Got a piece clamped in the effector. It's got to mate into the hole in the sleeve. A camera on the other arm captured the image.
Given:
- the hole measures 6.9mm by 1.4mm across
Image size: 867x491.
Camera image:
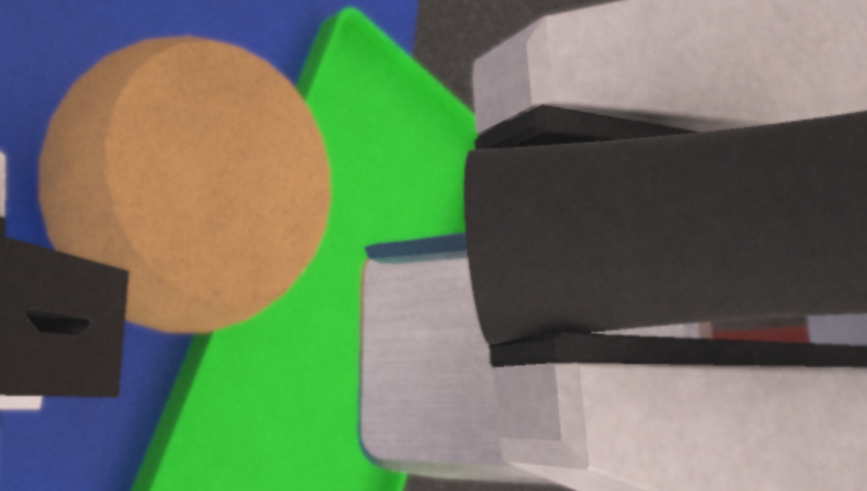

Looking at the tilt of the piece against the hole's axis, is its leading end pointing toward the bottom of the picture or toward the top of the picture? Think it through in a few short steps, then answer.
Leading end at x=374, y=256
20 mm back along its center line: x=739, y=223
If it were straight, that would be at x=743, y=246
The difference has a component of 23.4 px toward the top of the picture
At about 18.66 px/mm, that's 23.4 / 18.66 = 1.3 mm
Its tail end leans asin(1.3 / 20) = 4° that way, so its leading end points toward the bottom of the picture
So: Down
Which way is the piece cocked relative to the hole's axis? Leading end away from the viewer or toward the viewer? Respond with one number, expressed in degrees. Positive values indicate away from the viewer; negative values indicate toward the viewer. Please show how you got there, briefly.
If it were straight, the piece would be seen about 74° from end-on
It's seen about 76° from end-on
Its tail end leans 76 - 74 = 2° away from the viewer, so its leading end points toward the viewer
So: -2
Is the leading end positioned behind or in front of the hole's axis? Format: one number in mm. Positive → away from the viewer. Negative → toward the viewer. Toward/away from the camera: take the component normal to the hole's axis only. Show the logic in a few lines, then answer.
Leading end at x=374, y=256, hole at x=60, y=323
Gap along the axis ≈ 20.9 mm
Pushed straight in, it lands at x=113, y=263
Its miss has a component of 53.5 px away from the viewer
Scale that way ≈ 8.41 px/mm
Offset = 53.5 / 8.41 = 6.4 mm
So: +6.4
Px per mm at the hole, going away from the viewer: 9.4
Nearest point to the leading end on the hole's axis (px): x=343, y=329
